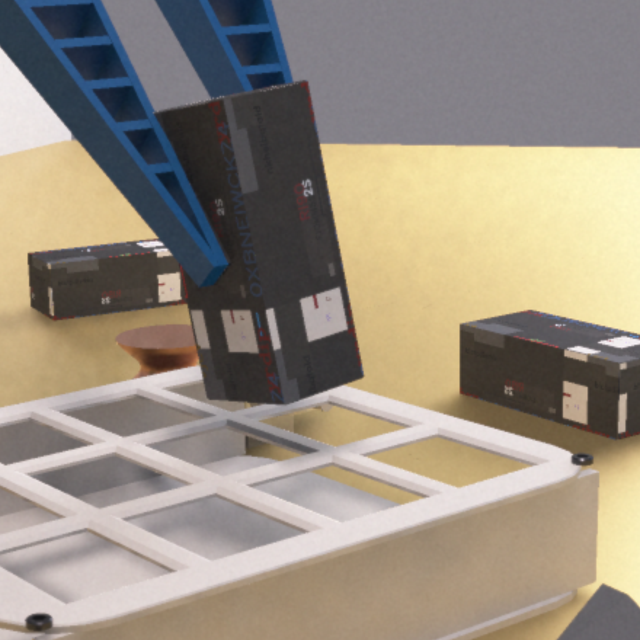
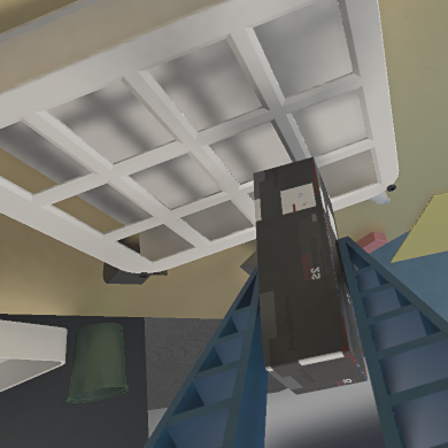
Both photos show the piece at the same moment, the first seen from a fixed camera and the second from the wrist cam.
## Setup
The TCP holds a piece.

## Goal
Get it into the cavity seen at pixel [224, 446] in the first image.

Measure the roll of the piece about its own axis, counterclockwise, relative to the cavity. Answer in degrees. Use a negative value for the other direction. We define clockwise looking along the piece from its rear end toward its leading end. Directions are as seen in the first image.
-1

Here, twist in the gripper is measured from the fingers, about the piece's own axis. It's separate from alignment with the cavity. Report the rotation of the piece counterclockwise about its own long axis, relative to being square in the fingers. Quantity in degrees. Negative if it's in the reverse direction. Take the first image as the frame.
0

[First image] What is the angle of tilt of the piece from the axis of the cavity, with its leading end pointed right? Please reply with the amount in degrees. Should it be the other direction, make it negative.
+10

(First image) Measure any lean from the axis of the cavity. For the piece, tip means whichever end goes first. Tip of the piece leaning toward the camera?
Yes

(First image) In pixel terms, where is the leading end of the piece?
[284, 389]

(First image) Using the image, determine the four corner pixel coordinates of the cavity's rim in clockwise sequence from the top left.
[142, 441], [226, 421], [309, 450], [223, 473]

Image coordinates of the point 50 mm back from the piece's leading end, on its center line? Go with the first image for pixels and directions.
[244, 190]

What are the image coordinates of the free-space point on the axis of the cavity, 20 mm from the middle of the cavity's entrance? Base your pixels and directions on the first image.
[222, 369]

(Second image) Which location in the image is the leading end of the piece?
[294, 188]

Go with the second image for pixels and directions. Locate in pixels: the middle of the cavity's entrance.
[254, 157]

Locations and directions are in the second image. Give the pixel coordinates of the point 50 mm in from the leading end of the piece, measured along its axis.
[310, 303]

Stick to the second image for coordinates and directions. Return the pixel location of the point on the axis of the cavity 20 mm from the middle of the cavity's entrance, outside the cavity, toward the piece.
[263, 198]

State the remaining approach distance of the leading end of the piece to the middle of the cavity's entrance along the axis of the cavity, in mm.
15 mm

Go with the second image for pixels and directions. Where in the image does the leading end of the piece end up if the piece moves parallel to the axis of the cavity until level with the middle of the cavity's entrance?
[286, 160]

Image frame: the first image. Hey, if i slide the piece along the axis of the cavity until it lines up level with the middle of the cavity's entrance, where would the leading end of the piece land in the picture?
[285, 445]

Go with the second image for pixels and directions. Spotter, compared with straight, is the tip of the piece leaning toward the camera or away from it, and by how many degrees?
Away from the camera, 8°
